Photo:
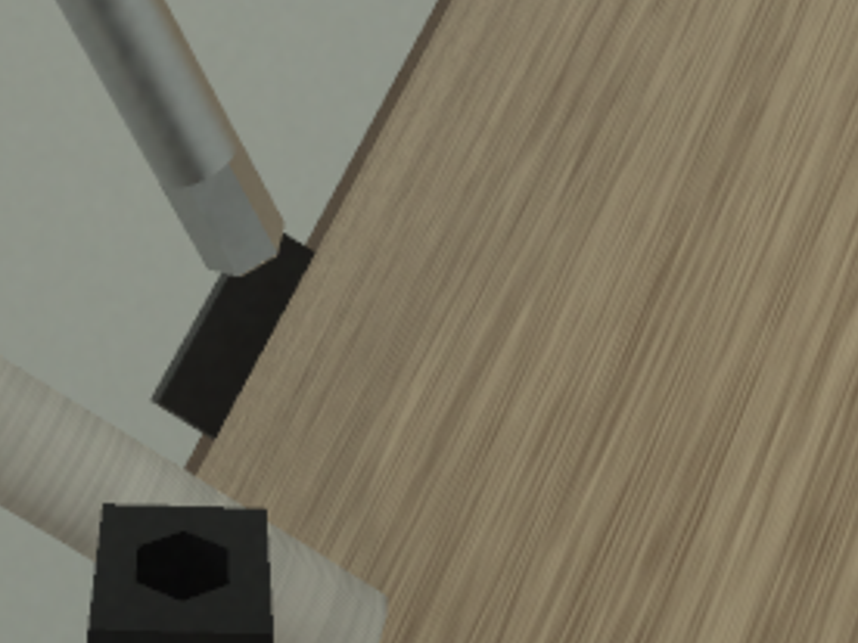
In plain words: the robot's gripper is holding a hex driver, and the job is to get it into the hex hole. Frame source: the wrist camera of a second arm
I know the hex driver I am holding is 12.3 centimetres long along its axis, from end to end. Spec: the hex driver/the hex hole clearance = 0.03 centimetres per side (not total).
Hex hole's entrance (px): (182, 564)
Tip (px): (248, 250)
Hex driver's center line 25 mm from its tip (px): (115, 9)
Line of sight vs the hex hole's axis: 53°
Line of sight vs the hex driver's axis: 58°
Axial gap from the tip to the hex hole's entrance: 19 mm
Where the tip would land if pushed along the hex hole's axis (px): (241, 450)
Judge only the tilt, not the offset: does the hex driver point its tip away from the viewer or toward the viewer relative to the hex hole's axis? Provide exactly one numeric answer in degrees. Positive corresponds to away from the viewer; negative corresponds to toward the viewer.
10
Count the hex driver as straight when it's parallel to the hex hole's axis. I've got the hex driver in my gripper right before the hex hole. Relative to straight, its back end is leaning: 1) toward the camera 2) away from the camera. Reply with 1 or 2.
1
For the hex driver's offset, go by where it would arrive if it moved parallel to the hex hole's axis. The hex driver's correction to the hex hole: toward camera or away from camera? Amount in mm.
Toward camera, 15 mm.
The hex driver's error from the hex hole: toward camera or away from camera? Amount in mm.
Away from camera, 15 mm.
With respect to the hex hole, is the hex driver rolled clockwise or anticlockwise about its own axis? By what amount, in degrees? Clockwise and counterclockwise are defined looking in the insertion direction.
Clockwise, 16°
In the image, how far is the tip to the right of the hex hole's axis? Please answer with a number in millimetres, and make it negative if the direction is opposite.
4
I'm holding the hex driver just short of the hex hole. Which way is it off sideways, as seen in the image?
Right.
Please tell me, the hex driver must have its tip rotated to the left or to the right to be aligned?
To the left.
